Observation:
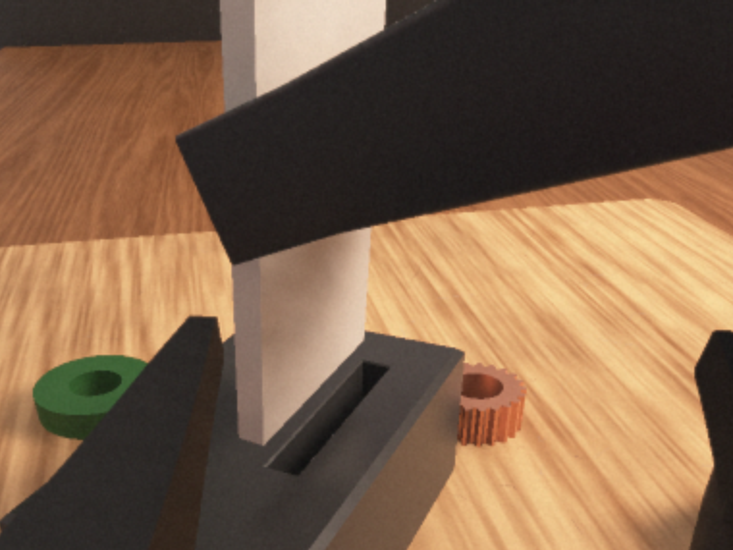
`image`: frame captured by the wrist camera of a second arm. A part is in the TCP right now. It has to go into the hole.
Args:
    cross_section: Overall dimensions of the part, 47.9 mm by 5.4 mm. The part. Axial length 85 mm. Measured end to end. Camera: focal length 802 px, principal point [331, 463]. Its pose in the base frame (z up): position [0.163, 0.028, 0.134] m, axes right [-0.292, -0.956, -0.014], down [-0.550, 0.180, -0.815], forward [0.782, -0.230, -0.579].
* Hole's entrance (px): [333, 411]
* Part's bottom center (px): [307, 384]
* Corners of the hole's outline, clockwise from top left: [362, 360], [389, 366], [297, 474], [266, 466]
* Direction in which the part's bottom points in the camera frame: [-0.03, 0.80, 0.60]
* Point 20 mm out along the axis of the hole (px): [332, 331]
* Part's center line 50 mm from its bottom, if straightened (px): [298, 137]
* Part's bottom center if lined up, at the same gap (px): [332, 370]
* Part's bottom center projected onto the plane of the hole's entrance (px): [308, 426]
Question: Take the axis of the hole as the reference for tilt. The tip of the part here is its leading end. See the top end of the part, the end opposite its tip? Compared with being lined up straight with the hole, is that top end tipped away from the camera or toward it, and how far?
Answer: Toward the camera, 2 degrees.
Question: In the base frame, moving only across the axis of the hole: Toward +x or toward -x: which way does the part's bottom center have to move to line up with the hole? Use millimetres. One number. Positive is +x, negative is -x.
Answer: 4
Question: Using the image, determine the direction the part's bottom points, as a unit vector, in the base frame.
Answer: [0.04, 0.04, -1.00]
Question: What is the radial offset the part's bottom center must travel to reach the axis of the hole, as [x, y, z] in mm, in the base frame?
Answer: [4.3, -7.0, 0.0]
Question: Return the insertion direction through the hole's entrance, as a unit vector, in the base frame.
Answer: [0.00, 0.00, -1.00]
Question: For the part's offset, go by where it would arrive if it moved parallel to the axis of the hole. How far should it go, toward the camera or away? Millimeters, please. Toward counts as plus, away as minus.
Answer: -6 mm
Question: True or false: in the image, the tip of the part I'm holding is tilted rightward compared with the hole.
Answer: False
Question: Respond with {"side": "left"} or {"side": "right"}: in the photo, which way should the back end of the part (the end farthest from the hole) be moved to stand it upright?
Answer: {"side": "left"}
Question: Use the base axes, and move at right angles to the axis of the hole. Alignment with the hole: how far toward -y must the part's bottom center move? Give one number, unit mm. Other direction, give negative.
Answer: 7
